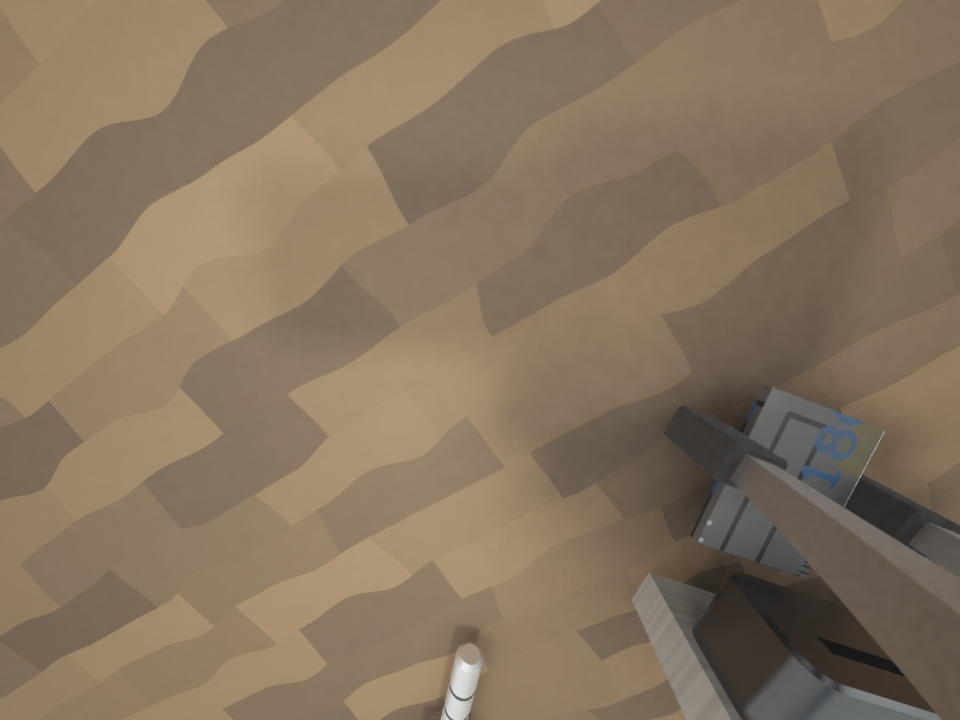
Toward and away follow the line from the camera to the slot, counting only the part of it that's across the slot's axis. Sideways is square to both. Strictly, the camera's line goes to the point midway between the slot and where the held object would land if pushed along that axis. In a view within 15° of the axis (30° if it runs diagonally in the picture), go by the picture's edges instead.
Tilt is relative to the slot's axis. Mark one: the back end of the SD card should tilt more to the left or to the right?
right
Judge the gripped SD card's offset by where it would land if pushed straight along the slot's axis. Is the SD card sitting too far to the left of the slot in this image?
Yes
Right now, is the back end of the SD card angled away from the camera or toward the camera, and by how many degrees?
Away from the camera, 3 degrees
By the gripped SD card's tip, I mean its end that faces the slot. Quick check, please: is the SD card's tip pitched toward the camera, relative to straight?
Yes
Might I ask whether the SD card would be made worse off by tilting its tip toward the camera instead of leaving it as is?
Yes
